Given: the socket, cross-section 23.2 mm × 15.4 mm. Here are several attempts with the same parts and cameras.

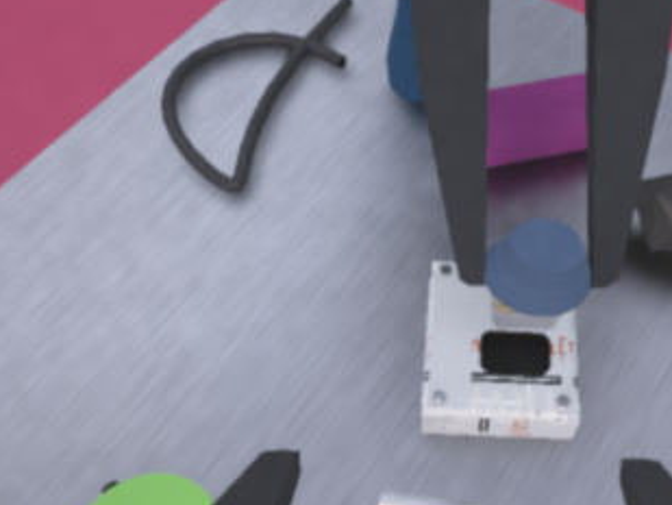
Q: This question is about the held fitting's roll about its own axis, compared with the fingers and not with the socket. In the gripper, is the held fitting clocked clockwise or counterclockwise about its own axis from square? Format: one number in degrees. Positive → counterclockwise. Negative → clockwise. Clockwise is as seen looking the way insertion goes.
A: 0.0
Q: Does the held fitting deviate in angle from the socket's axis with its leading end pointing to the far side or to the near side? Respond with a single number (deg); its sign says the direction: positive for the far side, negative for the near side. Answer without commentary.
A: -1.2
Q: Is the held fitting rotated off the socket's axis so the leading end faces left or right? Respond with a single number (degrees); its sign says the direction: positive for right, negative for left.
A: -4.9
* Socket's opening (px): [515, 352]
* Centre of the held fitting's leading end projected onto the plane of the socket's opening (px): [515, 345]

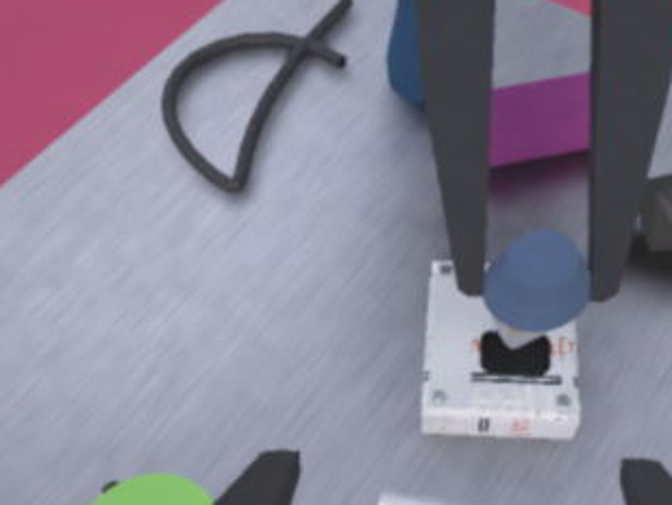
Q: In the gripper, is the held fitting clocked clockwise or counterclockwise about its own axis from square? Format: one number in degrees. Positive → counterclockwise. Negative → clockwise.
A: 30.5
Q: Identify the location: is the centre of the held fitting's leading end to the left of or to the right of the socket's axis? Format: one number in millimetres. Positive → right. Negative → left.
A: 2.0
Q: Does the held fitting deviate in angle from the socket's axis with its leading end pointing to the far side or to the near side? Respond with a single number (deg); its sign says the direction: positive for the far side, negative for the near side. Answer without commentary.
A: 2.3
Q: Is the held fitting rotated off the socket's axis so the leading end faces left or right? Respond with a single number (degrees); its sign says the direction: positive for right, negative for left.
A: -0.6
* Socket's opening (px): [515, 352]
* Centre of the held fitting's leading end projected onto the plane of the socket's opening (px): [520, 357]

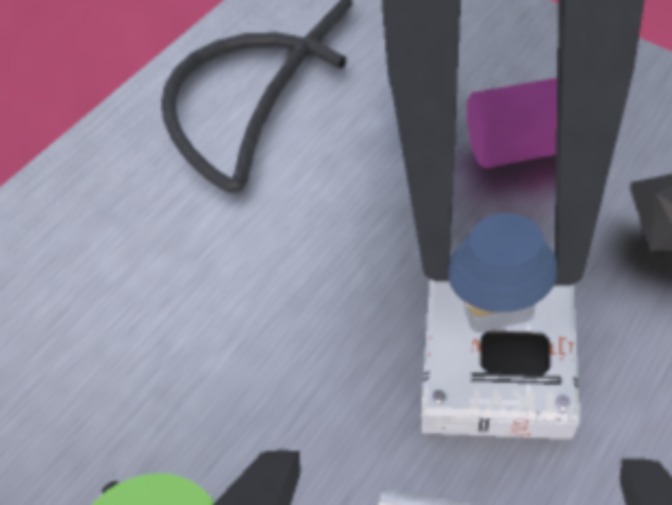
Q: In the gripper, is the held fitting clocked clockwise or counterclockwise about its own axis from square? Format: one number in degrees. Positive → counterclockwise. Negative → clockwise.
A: 16.9
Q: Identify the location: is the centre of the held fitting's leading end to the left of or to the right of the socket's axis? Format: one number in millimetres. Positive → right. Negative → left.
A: -7.6
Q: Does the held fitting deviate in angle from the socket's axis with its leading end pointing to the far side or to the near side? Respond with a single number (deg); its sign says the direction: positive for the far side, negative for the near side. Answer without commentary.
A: -1.9
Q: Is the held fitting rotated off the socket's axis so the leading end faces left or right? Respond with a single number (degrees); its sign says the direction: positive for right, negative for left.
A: 0.9
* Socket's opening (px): [515, 352]
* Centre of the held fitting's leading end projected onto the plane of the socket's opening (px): [493, 346]

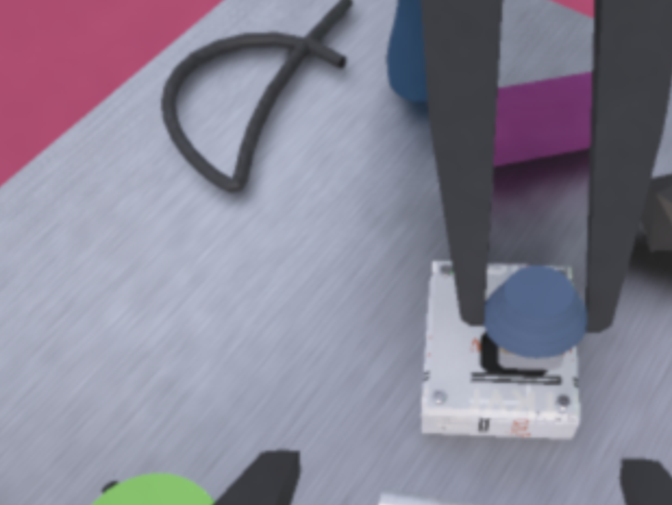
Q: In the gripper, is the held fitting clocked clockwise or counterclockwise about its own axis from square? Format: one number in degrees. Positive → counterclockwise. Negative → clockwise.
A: 1.1
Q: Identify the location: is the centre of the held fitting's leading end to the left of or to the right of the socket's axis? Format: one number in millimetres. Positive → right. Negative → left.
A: 4.8
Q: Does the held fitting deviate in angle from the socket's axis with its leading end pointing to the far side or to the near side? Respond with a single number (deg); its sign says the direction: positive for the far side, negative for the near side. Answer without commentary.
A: -1.6
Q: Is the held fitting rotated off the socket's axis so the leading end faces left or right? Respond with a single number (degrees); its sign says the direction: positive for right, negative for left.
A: 2.6
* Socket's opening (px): [515, 352]
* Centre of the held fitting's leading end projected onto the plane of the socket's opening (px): [527, 362]

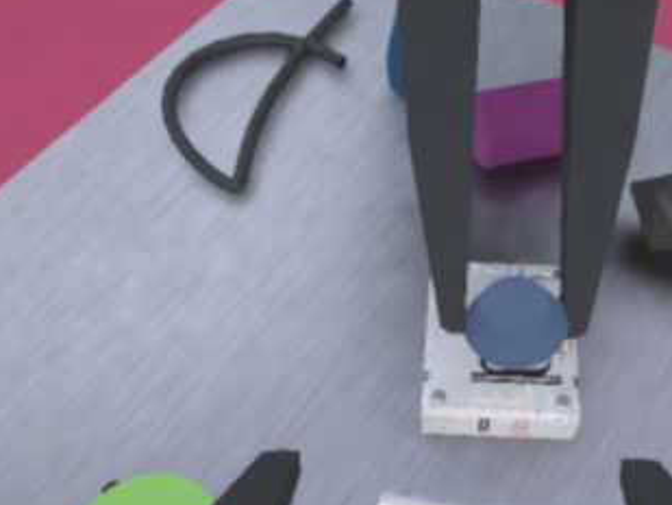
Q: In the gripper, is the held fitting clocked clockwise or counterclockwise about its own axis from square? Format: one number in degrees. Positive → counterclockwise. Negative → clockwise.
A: 0.5
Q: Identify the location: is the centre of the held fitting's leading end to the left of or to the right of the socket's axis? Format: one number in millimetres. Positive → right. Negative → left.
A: 0.5
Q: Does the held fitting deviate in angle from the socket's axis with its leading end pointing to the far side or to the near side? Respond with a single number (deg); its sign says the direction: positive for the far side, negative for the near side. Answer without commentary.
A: 5.3
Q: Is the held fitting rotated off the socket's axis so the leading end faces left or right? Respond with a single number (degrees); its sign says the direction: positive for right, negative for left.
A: 5.4
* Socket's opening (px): [515, 352]
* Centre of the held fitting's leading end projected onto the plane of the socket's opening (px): [515, 359]

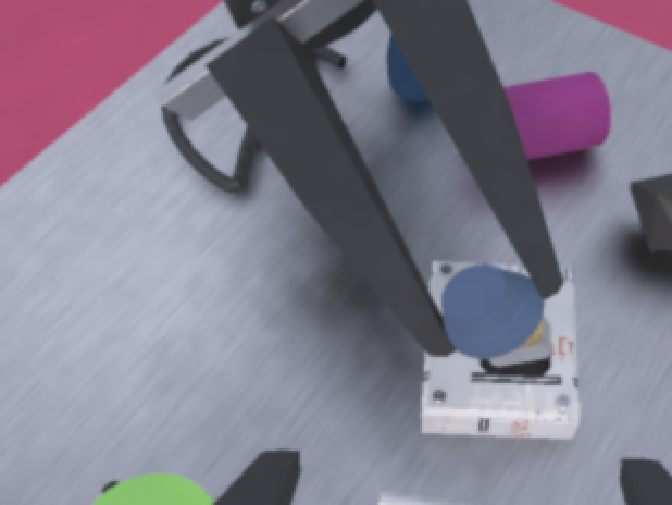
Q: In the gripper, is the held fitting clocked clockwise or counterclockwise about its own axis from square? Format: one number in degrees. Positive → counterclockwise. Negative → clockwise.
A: -20.7
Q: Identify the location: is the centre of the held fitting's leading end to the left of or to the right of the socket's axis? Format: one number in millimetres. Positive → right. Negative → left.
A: 1.7
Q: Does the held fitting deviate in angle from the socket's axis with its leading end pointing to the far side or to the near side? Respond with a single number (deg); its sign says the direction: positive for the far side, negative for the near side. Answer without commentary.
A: 6.8
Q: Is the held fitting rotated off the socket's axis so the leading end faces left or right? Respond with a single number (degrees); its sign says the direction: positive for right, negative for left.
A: 26.6
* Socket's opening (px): [515, 352]
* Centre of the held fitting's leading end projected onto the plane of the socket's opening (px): [518, 363]

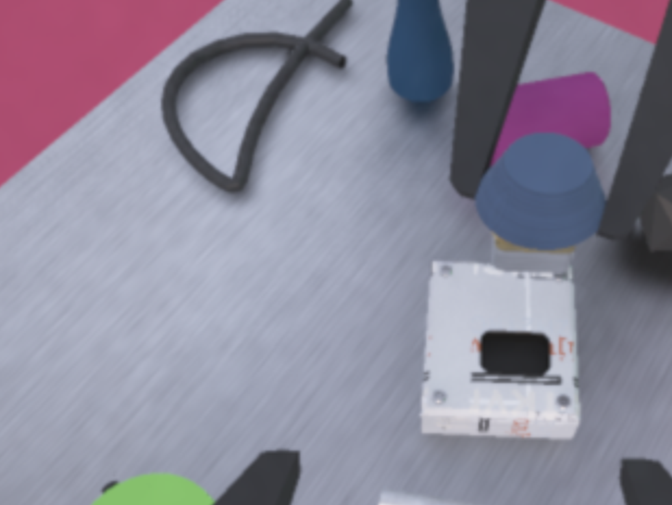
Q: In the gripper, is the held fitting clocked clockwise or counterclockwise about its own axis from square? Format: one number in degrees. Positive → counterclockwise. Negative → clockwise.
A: 17.0
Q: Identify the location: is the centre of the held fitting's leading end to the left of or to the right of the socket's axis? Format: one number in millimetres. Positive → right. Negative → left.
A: -1.2
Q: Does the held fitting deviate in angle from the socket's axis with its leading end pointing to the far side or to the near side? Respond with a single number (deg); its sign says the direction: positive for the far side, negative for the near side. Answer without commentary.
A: 0.0
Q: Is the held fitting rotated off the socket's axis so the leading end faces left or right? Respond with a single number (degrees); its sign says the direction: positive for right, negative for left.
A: 0.0
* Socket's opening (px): [515, 352]
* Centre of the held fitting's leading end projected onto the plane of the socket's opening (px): [512, 350]

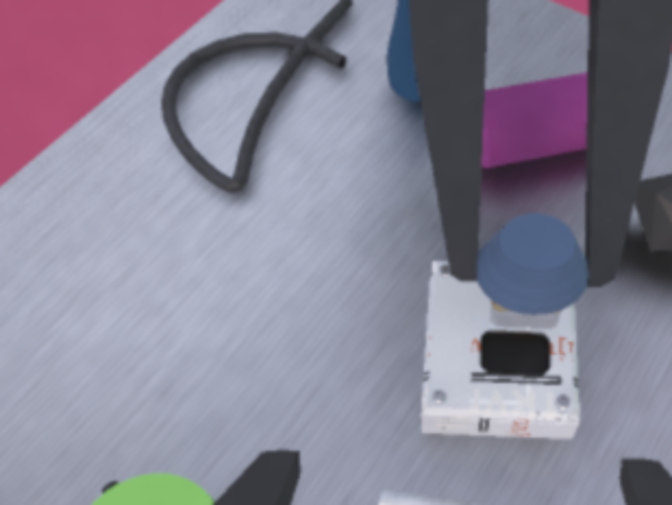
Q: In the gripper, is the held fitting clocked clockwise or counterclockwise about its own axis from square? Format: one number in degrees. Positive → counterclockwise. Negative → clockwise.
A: 0.0
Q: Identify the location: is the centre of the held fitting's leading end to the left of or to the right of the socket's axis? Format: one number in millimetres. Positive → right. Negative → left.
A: 0.0
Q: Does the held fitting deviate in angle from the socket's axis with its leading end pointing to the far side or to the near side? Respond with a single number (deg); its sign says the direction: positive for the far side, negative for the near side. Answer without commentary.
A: 0.0
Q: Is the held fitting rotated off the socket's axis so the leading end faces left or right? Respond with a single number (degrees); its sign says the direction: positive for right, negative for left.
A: 0.0
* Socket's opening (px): [515, 352]
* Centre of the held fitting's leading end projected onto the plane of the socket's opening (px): [515, 352]
